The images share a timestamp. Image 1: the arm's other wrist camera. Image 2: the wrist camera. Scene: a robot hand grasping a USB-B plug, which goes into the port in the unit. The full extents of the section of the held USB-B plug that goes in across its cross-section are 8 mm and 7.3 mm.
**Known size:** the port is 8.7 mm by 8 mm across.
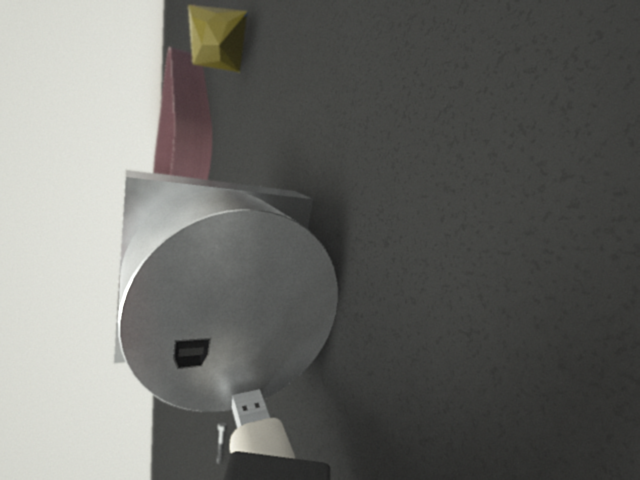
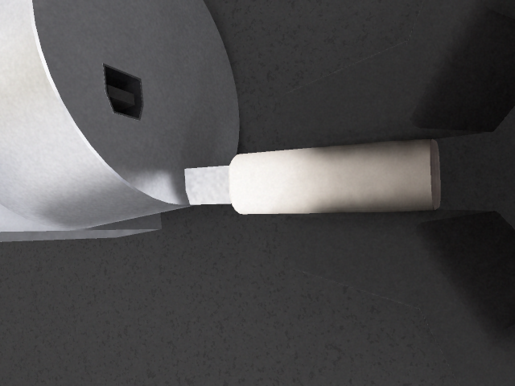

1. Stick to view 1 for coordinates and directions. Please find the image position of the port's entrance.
(191, 353)

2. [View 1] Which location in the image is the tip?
(245, 400)

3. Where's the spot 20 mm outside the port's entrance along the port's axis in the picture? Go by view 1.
(204, 401)

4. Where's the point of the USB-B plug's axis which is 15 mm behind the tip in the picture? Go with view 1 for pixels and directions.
(258, 444)

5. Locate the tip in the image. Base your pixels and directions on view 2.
(196, 186)

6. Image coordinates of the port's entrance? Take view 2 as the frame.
(124, 94)

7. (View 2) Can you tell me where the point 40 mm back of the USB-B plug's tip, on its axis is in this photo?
(393, 176)

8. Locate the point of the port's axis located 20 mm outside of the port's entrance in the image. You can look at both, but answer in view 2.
(215, 58)

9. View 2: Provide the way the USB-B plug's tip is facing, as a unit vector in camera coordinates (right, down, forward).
[-0.88, 0.03, 0.47]

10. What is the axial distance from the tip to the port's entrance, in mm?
1.7 mm

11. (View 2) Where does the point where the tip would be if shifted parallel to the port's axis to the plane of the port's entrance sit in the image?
(190, 187)

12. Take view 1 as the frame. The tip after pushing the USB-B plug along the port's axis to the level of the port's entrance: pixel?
(243, 397)

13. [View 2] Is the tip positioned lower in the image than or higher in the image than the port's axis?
lower

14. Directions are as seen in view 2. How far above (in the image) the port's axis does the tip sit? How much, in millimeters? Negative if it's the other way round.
-21.0

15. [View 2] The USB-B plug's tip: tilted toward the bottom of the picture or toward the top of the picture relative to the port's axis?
up

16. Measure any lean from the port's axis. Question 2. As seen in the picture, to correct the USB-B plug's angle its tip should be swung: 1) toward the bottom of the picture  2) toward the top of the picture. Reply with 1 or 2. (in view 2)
1

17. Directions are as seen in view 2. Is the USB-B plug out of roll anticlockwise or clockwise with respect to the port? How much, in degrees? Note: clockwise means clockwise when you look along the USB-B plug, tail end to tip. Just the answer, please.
anticlockwise, 6°

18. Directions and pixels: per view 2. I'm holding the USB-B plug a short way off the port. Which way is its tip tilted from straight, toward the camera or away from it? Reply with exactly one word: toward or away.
away

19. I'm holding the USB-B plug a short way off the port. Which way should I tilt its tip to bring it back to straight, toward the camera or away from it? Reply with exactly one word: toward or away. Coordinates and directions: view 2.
toward

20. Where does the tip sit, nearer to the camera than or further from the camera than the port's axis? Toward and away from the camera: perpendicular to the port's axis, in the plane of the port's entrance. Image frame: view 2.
further

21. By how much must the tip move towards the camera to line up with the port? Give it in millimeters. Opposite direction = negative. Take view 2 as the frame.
10.1

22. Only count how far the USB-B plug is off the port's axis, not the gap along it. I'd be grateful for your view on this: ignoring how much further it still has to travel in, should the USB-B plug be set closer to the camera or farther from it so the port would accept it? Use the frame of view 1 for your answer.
closer

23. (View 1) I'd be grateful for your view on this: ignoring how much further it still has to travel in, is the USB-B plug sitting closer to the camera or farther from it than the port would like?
farther
